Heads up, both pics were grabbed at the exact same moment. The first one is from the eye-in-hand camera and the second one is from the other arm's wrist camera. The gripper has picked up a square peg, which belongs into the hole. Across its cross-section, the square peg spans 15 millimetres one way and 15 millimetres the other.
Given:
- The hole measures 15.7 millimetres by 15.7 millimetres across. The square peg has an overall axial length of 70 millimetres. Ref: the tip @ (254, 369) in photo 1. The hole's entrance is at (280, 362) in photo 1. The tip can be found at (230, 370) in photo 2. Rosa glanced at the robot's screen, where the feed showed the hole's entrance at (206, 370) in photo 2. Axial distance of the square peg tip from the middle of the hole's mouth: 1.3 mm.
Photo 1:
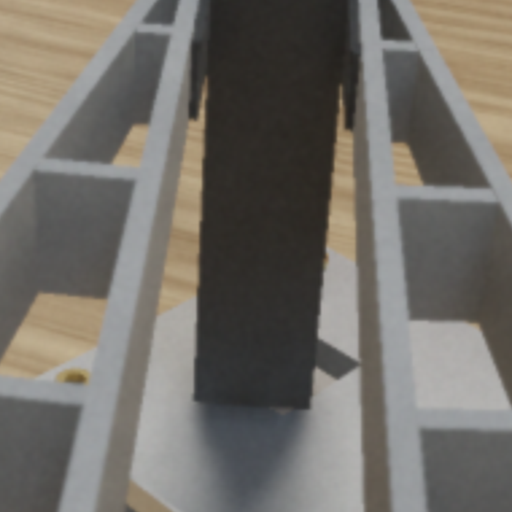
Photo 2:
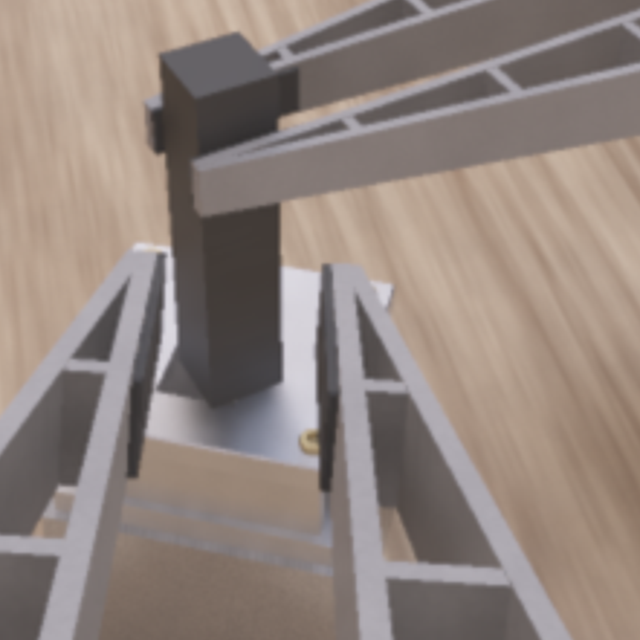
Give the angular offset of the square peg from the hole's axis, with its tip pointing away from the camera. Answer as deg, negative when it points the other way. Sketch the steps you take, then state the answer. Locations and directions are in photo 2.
If it were straight, the square peg would be seen about 46° from end-on
It's seen about 46° from end-on
Its upper end leans 46 - 46 = 0°
=> 0
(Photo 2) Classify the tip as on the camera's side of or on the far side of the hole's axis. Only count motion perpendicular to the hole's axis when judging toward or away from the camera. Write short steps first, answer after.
Photo 2: tip at (230, 370), hole at (206, 370)
Photo 1: tip at (254, 369), hole at (280, 362)
Let g be the gap along the axis, d the offset away from photo 2's camera, and s the offset to the right in photo 2
s ≈ 4.6 mm
In photo 2 it looks -0.3 mm out along the axis: 0.72 g + 0.69 d - 0.01 s = -0.3
In photo 1 it looks -1.3 mm out along the axis: 0.77 g - 0.24 d - 0.59 s = -1.3
Solving: g = 1.3 mm, d = -1.7 mm
=> camera's side
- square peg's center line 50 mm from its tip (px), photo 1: (276, 37)
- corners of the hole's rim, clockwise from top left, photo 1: (197, 358), (278, 313), (362, 364), (282, 415)
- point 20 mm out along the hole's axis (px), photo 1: (289, 243)
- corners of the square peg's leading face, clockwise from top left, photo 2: (178, 359), (248, 333), (283, 382), (211, 409)
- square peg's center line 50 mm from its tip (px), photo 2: (221, 159)
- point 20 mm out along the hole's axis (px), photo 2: (202, 291)
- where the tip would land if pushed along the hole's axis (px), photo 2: (230, 375)
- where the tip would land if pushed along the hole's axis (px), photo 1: (253, 376)
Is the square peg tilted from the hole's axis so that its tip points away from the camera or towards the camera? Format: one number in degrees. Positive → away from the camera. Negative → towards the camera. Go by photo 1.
0
